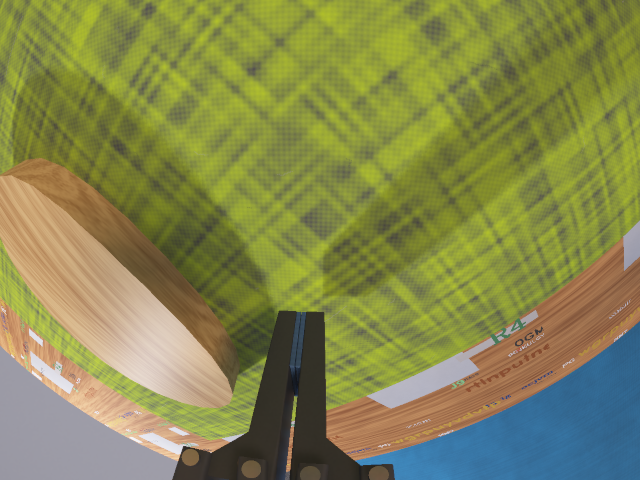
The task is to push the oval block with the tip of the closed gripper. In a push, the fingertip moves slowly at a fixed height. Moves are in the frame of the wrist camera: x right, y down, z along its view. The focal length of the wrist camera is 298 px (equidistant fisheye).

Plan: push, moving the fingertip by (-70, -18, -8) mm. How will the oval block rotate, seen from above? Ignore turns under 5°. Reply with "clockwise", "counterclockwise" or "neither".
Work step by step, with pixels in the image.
The push goes from (302, 329) to (120, 278).
In the image, it goes mostly left.
The center of mass is at (109, 305).
The push's line passes above the center of mass.
Pushing left, above the center of mass, turns it counterclockwise.
Answer: counterclockwise

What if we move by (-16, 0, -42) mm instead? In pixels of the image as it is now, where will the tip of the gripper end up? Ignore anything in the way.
(226, 378)
